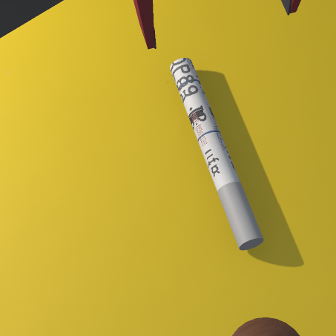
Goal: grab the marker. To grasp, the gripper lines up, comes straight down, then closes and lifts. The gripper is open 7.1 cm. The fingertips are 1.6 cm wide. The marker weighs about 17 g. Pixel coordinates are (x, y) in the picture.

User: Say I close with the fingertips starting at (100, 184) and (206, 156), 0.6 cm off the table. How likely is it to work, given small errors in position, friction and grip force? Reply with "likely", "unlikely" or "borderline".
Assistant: unlikely
